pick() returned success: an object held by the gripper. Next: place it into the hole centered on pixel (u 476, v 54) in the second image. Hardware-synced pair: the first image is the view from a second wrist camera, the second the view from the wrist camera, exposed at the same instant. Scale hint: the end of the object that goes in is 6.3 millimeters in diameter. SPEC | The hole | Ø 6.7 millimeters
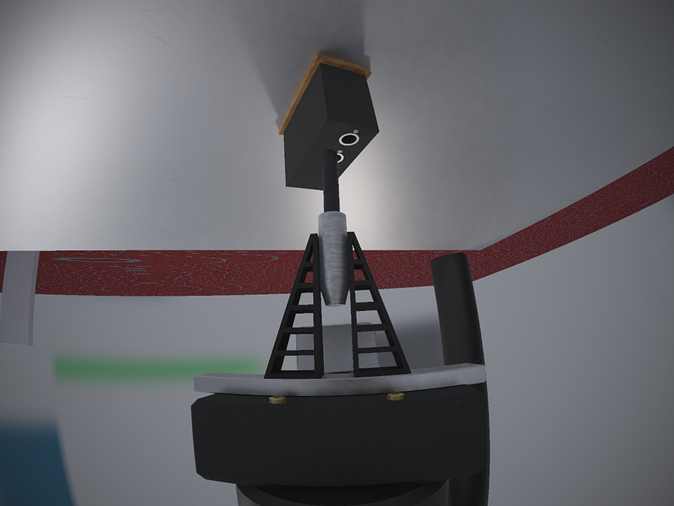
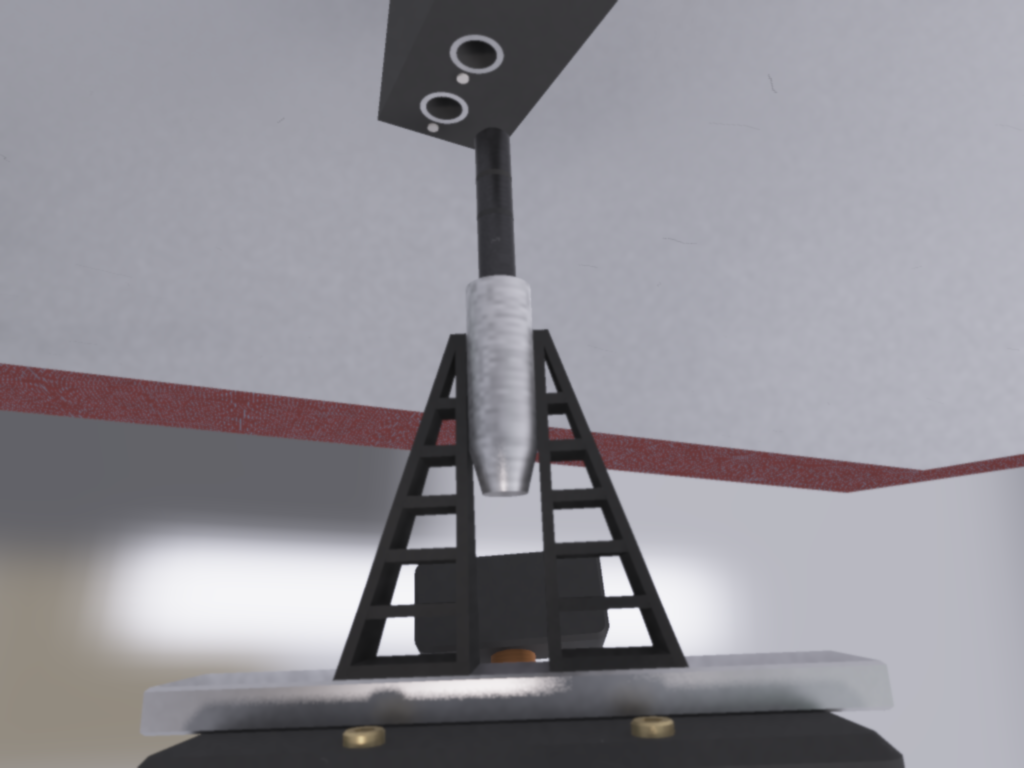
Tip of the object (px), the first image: (329, 152)
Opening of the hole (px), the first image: (334, 158)
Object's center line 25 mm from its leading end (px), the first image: (331, 205)
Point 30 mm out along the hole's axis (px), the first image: (341, 215)
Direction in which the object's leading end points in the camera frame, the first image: [-0.04, -0.96, 0.29]
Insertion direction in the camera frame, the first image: [-0.11, -0.95, 0.29]
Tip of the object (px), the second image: (492, 134)
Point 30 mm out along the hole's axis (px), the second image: (467, 218)
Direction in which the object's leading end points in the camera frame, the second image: [-0.04, -0.96, 0.29]
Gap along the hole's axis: 5.7 mm
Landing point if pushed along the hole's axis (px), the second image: (493, 107)
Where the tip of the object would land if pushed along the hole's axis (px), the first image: (328, 142)
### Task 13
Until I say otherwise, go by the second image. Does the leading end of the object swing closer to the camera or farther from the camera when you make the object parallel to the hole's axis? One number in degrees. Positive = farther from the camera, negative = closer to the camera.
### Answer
-0.4
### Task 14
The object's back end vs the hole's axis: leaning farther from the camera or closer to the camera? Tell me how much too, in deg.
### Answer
0.4° closer
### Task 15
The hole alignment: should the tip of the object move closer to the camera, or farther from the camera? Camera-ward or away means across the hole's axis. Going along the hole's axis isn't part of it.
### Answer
Closer
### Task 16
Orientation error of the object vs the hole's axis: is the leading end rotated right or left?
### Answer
Left
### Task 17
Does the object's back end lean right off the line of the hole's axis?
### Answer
Yes
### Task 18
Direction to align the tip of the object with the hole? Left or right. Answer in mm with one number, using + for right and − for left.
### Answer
-3.4
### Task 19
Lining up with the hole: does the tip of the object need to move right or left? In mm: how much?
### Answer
3.4 mm left
